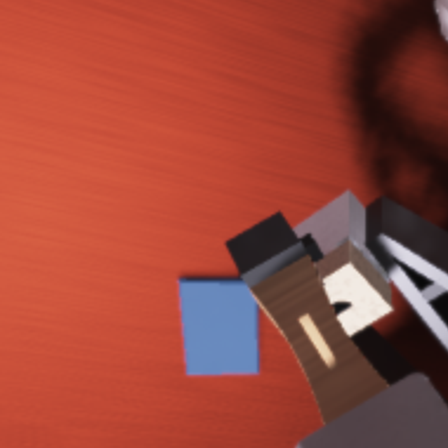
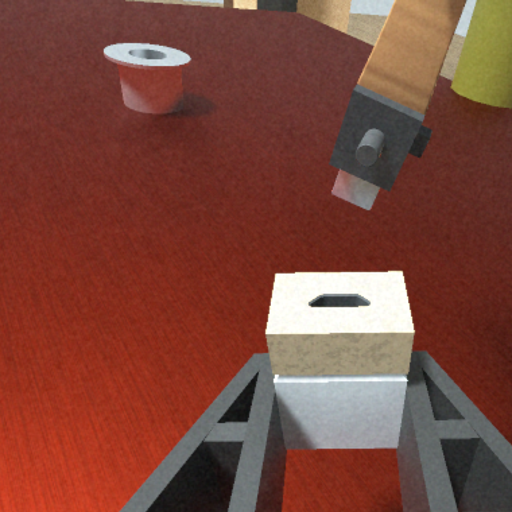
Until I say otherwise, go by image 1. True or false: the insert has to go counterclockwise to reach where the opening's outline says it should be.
True.
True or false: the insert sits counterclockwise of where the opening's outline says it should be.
False.
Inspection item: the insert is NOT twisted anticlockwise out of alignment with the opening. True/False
True
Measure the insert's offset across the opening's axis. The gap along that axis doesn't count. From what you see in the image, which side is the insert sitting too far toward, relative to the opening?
The left
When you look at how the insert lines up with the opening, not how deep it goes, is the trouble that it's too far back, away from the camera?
No
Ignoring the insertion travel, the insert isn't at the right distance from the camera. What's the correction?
Move it farther from the camera.
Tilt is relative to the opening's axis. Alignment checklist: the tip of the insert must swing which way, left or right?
right
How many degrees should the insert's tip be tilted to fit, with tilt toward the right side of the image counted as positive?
18°
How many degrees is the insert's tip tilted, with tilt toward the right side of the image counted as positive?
-18°
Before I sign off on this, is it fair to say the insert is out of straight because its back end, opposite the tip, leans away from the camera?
No
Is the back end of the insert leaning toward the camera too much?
Yes
